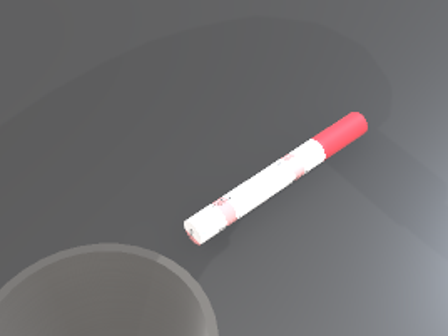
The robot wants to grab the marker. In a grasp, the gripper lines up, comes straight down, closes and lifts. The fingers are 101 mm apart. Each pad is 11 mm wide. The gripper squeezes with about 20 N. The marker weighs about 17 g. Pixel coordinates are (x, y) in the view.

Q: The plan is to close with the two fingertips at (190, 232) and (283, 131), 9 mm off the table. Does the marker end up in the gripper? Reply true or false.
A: false
